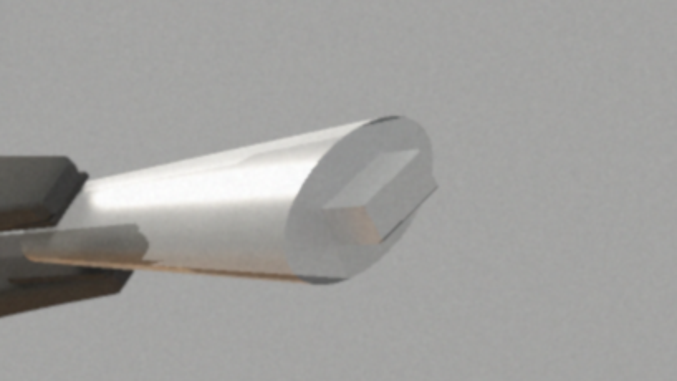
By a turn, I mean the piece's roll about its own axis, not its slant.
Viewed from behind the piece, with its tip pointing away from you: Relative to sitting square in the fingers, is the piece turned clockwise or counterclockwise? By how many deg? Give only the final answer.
14.8° counterclockwise
